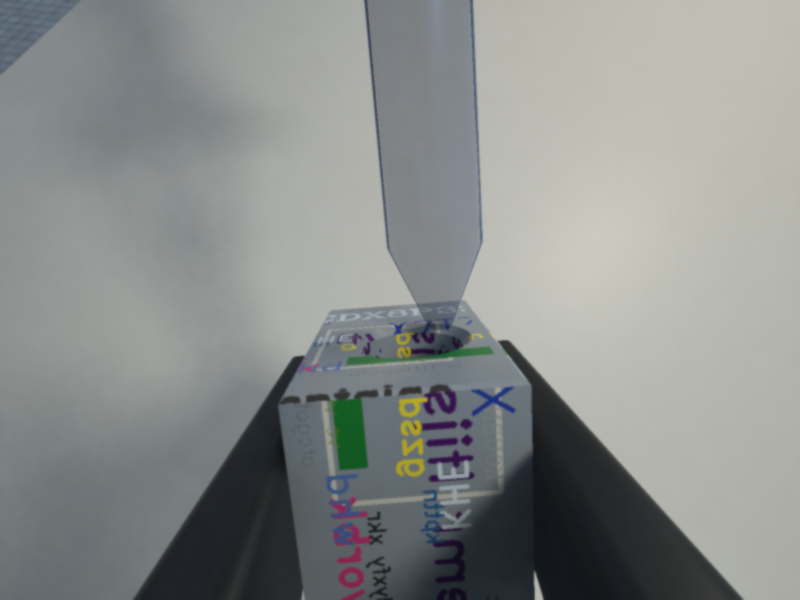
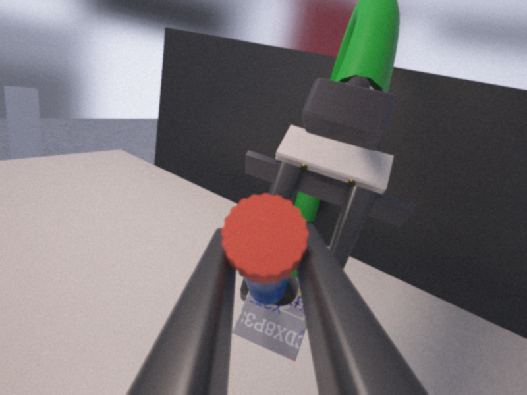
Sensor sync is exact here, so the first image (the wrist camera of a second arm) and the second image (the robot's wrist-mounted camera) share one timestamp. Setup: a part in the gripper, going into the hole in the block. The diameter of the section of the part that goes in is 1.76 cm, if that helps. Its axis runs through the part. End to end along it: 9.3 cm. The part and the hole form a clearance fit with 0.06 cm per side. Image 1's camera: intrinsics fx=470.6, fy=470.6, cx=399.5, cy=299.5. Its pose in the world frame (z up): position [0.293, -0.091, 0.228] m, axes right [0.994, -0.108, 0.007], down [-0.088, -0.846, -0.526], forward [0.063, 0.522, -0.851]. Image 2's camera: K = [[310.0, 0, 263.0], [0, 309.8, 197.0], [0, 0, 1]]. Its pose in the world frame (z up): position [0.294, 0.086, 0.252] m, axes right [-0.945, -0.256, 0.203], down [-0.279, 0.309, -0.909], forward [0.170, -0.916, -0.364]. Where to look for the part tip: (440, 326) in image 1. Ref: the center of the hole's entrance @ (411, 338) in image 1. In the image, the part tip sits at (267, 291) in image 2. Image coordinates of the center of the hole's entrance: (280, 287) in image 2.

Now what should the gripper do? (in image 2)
Swing the part's tail end 2 degrees down in the image, pivoting on its tip. Move the part 7 mm right and 2 mm up in the image. Then guide it straight in.
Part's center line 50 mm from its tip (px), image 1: (420, 39)
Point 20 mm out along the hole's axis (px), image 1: (403, 228)
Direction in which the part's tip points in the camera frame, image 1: [0.08, 0.97, 0.25]
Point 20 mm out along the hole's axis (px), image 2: (280, 281)
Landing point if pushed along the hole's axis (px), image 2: (267, 291)
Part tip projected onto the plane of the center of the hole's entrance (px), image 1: (440, 329)

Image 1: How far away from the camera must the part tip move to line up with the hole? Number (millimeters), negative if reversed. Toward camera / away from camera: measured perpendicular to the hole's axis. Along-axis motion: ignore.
-5

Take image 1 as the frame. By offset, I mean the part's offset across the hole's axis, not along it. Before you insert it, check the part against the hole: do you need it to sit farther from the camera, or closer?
Closer

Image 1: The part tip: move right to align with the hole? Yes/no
No

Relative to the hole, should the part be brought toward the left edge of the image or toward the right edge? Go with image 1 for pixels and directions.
It should be brought toward the left edge.
